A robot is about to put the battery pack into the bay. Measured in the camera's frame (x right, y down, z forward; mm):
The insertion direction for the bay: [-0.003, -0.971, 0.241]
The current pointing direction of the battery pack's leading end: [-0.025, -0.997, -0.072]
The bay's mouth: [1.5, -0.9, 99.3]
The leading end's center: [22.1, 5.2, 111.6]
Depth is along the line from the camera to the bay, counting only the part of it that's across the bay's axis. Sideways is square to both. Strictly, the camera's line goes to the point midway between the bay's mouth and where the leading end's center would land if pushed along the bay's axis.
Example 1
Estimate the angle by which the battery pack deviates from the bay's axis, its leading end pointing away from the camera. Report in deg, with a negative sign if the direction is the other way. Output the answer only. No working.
-18

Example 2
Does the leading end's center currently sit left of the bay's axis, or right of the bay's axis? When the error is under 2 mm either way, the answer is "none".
right

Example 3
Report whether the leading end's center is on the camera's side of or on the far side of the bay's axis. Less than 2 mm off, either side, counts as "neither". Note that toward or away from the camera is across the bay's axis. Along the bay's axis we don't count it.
far side
